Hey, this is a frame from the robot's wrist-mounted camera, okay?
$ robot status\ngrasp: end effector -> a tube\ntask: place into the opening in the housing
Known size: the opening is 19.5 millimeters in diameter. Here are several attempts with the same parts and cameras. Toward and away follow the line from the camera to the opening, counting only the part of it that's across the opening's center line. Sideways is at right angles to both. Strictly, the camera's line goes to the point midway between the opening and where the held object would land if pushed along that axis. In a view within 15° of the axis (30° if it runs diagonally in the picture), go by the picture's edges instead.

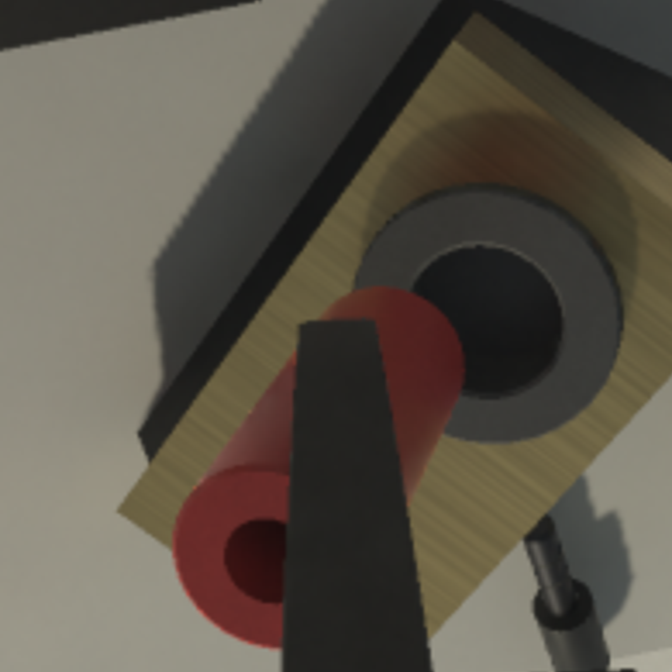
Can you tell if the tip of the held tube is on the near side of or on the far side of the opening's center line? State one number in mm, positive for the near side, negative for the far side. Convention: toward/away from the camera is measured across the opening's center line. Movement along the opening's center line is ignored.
-4.9
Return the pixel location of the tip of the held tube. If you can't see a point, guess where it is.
(384, 364)
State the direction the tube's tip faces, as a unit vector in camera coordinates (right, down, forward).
[0.21, -0.43, 0.88]

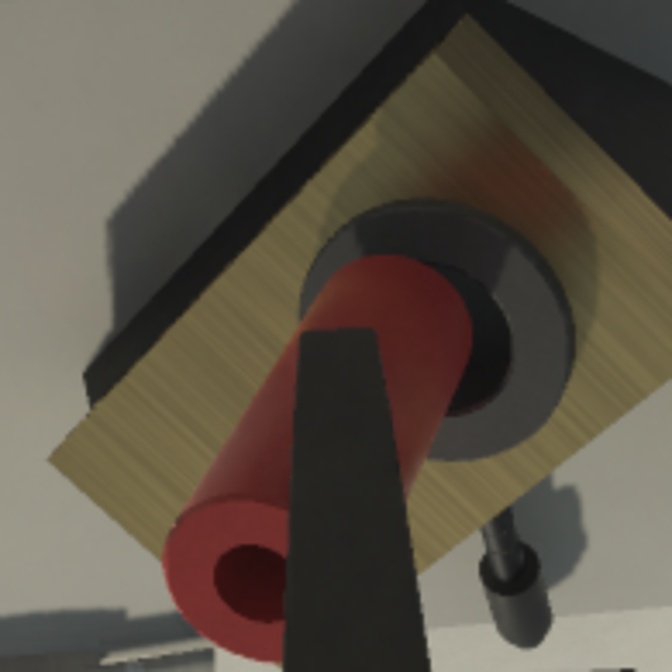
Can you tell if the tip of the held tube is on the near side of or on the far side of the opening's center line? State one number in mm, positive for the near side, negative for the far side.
0.3
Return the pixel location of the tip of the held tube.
(392, 330)
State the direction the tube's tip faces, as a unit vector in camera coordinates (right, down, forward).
[0.24, -0.54, 0.81]

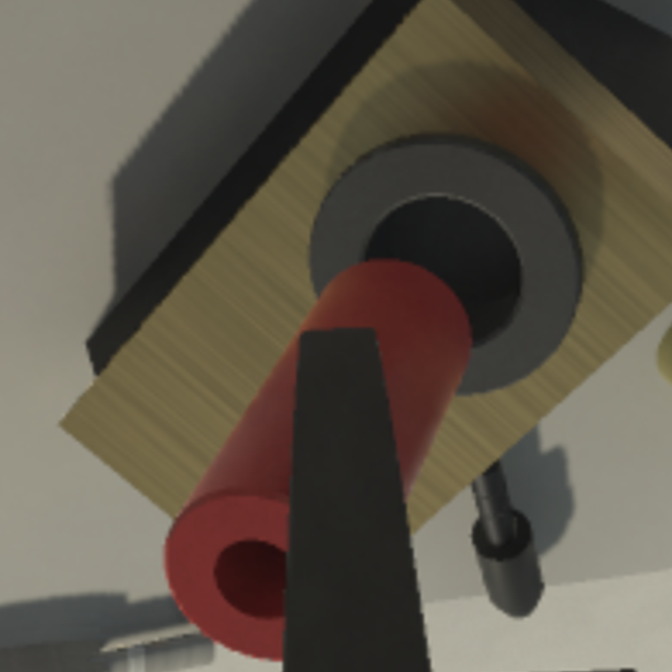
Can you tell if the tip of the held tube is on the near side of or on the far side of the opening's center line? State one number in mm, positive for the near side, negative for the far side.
-4.1
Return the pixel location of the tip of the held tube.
(391, 335)
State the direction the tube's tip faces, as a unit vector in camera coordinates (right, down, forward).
[0.24, -0.52, 0.82]

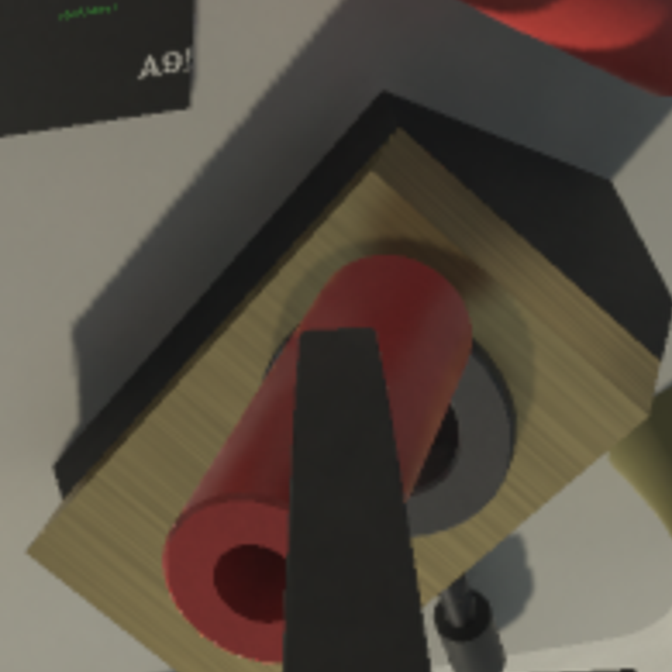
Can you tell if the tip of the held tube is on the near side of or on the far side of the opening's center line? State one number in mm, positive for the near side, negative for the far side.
19.1
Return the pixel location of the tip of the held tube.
(392, 330)
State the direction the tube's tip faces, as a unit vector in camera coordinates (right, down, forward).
[0.24, -0.54, 0.81]

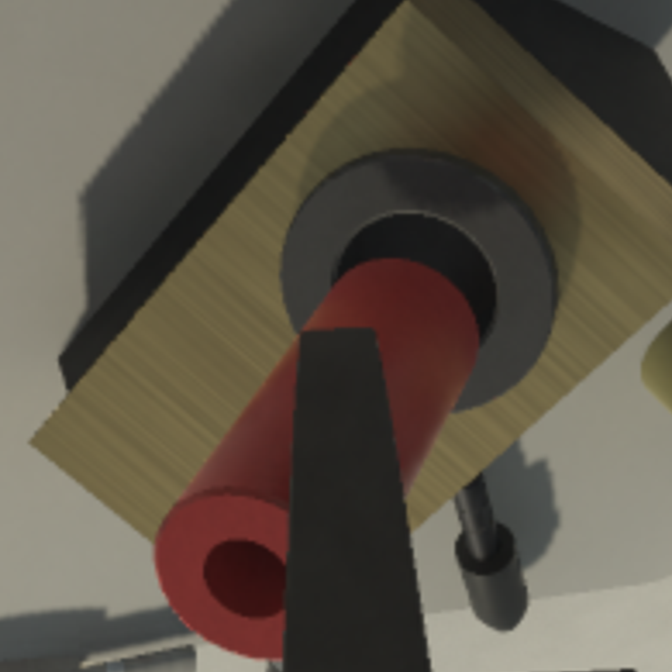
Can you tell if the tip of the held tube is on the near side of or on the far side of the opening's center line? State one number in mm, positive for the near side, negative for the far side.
-2.5
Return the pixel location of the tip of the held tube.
(399, 334)
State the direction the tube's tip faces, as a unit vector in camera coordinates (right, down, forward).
[0.28, -0.52, 0.81]

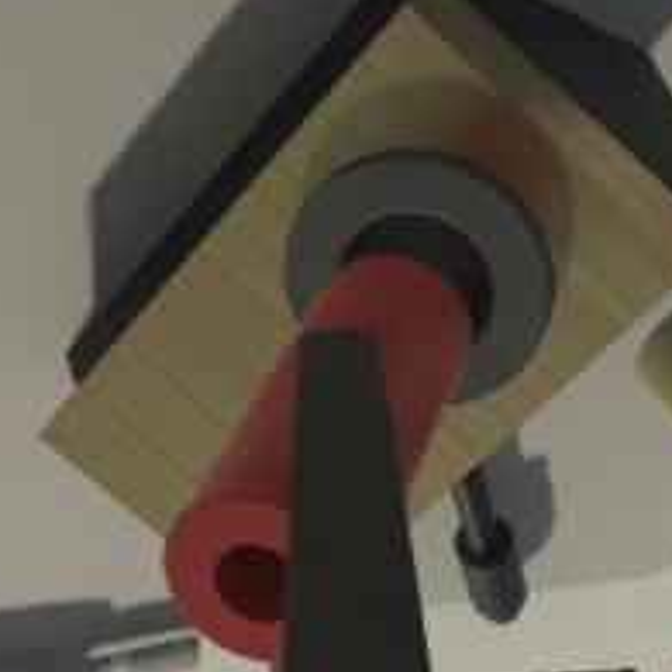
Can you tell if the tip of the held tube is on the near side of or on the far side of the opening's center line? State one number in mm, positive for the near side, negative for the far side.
0.0
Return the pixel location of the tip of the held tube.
(392, 330)
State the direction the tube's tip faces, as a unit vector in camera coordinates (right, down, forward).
[0.24, -0.54, 0.81]

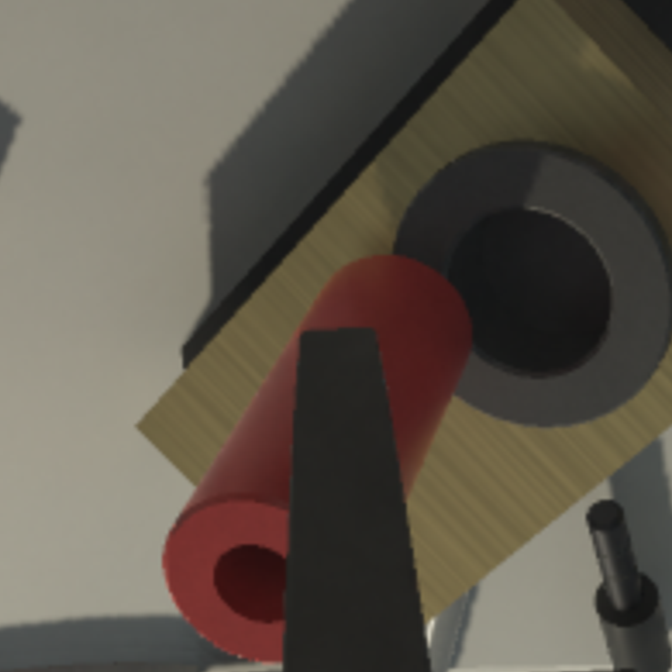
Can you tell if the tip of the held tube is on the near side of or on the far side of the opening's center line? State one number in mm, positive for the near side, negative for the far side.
-14.7
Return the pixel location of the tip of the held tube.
(392, 330)
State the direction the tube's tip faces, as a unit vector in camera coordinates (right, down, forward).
[0.24, -0.54, 0.81]

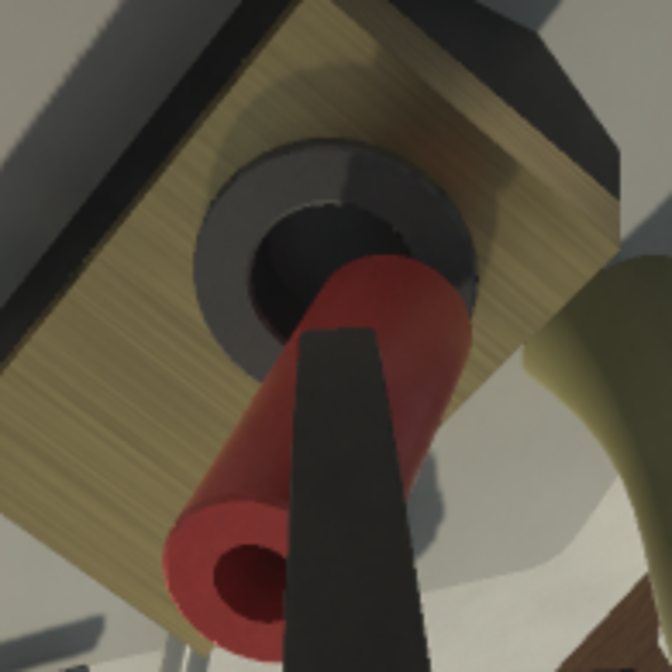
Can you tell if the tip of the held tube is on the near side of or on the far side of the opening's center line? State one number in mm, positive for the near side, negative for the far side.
-2.1
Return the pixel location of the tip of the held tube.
(392, 330)
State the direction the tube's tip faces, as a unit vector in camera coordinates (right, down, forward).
[0.24, -0.54, 0.81]
